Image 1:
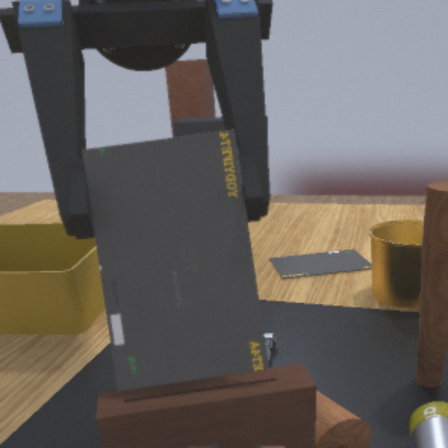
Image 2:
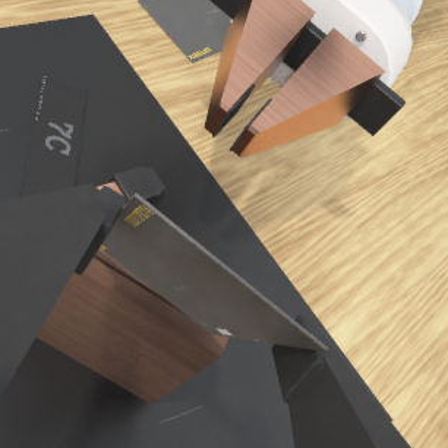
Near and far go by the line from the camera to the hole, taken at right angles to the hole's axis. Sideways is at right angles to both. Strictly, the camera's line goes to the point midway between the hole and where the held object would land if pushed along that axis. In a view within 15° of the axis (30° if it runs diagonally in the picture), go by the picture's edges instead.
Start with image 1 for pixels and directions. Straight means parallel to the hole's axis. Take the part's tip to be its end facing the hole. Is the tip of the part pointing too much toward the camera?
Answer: Yes
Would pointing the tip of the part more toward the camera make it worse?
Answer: Yes
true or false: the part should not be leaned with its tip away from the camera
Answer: false
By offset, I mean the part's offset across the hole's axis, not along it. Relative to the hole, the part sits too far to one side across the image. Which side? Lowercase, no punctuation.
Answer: left
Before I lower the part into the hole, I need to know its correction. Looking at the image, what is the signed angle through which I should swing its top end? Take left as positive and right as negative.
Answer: -2°
